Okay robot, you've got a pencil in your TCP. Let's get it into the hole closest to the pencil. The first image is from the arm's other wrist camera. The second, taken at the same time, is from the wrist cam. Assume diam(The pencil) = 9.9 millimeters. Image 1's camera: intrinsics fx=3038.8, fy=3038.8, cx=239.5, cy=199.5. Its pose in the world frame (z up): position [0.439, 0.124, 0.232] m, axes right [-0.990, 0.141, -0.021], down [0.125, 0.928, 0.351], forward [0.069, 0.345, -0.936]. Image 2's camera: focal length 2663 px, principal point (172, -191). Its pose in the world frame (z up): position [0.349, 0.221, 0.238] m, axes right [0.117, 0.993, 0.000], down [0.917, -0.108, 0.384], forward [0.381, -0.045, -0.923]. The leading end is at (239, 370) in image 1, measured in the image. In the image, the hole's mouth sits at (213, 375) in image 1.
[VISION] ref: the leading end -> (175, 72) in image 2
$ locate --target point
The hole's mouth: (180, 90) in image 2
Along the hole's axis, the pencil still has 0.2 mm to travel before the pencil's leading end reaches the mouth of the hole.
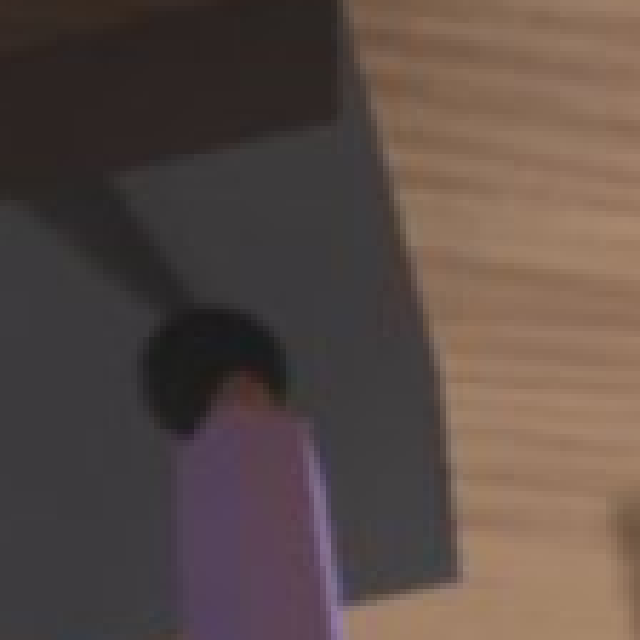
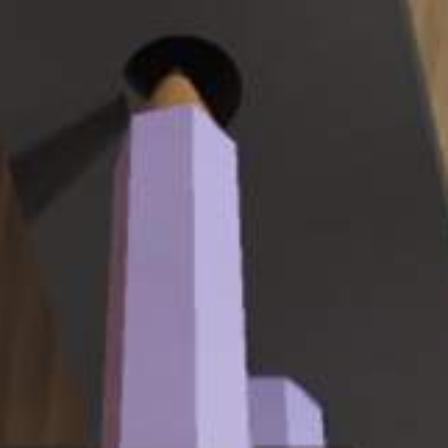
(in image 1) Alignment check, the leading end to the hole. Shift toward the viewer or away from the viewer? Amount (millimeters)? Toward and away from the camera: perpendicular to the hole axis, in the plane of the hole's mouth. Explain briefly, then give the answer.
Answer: Image 1: leading end at (239, 370), hole at (213, 375)
Image 2: leading end at (175, 72), hole at (180, 90)
Let g be the gap along the axis, d the offset away from image 1's camera, and s the offset to the right in image 1
s ≈ 1.8 mm
In image 1 it looks -0.5 mm out along the axis: 0.41 g + 0.91 d - 0.01 s = -0.5
In image 2 it looks -1.5 mm out along the axis: 0.48 g + 0.08 d - 0.87 s = -1.5
Solving: g = 0.2 mm, d = -0.6 mm
Answer: Away, 0.6 mm
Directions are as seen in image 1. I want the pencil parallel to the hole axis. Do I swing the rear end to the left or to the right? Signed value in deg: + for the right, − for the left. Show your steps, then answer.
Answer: Leading end at (239, 370)
30 mm back along its center line: (258, 568)
If it were straight, that would be at (228, 569)
The difference has a component of 29.4 px to the right
At about 16.43 px/mm, that's 29.4 / 16.43 = 1.8 mm
Its rear end leans asin(1.8 / 30) = 3° that way, so its leading end points to the left
Answer: -3
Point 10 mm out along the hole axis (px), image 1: (208, 436)
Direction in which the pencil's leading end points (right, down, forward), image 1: [-0.04, -0.35, 0.94]
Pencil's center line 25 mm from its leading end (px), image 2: (174, 210)
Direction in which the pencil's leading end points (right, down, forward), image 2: [0.00, -0.33, 0.94]
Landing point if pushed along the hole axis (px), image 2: (175, 71)
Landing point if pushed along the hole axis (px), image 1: (239, 369)
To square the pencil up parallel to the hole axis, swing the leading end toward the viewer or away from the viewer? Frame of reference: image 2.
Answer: Toward
